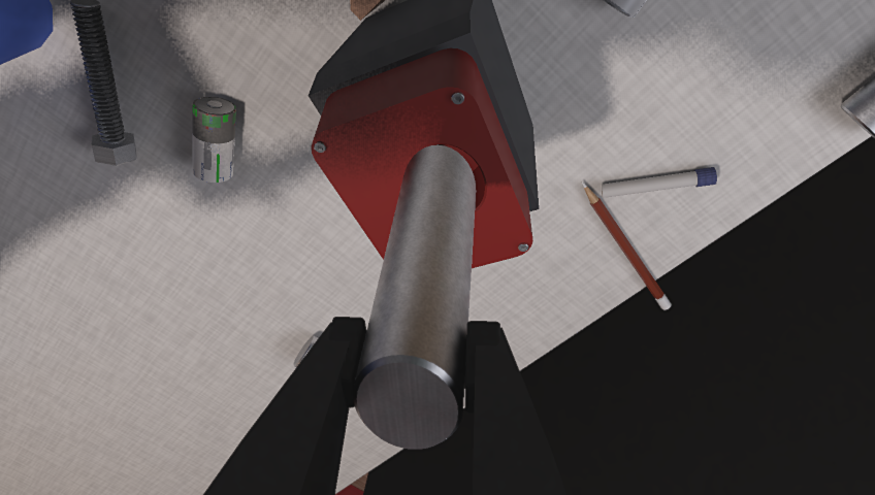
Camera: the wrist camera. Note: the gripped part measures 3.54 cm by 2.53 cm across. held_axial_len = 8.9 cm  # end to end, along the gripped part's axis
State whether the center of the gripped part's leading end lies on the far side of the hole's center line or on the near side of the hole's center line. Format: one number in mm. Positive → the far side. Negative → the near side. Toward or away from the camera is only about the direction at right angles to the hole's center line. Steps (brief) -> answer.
Tip at [439, 188], hole at [450, 182]
Gap along the axis ≈ 26.7 mm
Pushed straight in, it lands at [441, 144]
Its miss has a component of 37.6 px to the near side
Scale that way ≈ 2.09 px/mm
Offset = 37.6 / 2.09 = 18.0 mm
=> -18.0

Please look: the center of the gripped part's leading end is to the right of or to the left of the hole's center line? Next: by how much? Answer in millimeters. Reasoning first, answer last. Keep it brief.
Tip at [439, 188], hole at [450, 182]
Gap along the axis ≈ 26.7 mm
Pushed straight in, it lands at [441, 144]
Its miss has a component of 9.9 px left
Scale that way ≈ 2.57 px/mm
Offset = 9.9 / 2.57 = 3.9 mm
=> 3.9 mm left

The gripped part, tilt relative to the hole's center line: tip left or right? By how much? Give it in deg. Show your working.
Tip at [439, 188]
50 mm back along its center line: [424, 288]
If it were straight, that would be at [433, 299]
The difference has a component of 8.8 px left
At about 3.55 px/mm, that's 8.8 / 3.55 = 2.5 mm
Its tail end leans asin(2.5 / 50) = 3° that way, so its tip points right
=> 3° right

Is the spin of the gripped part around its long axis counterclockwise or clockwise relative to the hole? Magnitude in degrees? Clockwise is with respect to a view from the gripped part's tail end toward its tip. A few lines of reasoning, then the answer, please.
Across its tip, its midline runs from [406, 187] to [472, 189]
Matched to the hole, that would run from [409, 197] to [470, 179]
So it's rolled about 21° clockwise
=> 21° clockwise

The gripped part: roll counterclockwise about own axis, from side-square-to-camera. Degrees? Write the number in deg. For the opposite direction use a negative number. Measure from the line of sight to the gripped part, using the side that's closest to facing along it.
+8
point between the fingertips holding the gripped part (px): [416, 332]
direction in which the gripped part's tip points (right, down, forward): [0.08, -0.64, 0.77]
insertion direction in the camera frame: [0.04, -0.70, 0.71]
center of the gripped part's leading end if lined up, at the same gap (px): [448, 227]
